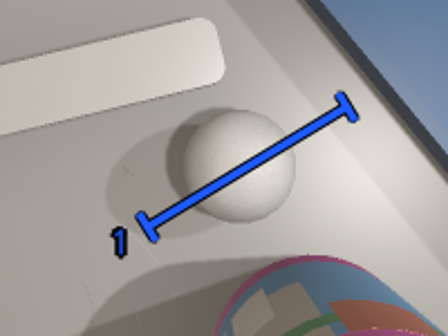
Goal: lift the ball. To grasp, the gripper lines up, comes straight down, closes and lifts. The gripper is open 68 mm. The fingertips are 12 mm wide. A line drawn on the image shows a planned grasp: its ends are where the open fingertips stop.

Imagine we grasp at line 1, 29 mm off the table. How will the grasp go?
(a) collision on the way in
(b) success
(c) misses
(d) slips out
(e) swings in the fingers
d
